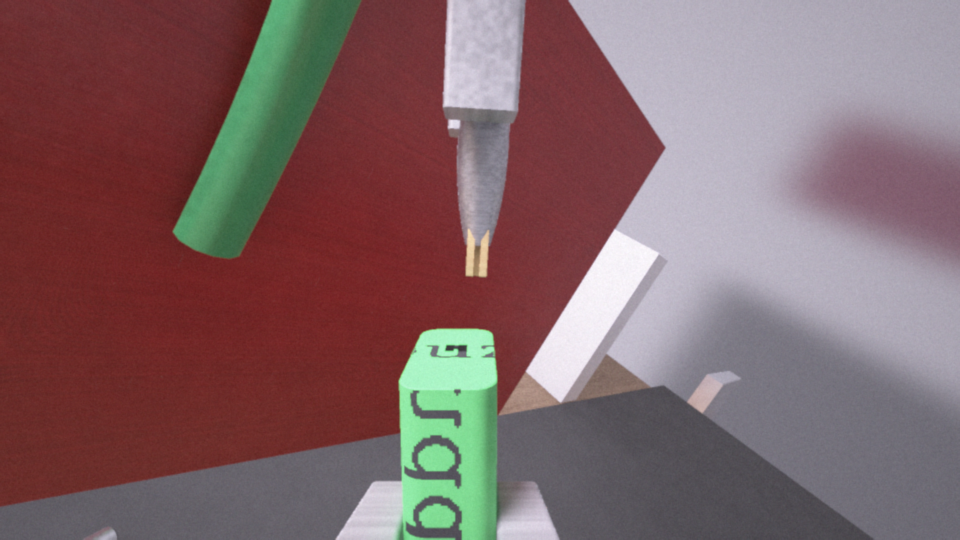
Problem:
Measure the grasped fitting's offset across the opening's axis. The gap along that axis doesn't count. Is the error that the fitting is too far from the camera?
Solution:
No
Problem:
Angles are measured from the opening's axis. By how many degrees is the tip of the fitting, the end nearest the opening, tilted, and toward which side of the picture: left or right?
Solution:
3° to the left
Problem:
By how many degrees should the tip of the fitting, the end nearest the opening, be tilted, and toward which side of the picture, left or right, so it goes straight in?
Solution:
3° to the right
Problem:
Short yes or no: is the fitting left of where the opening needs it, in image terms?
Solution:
No
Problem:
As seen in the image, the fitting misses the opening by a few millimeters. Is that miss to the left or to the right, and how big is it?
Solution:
To the right, 4.0 mm
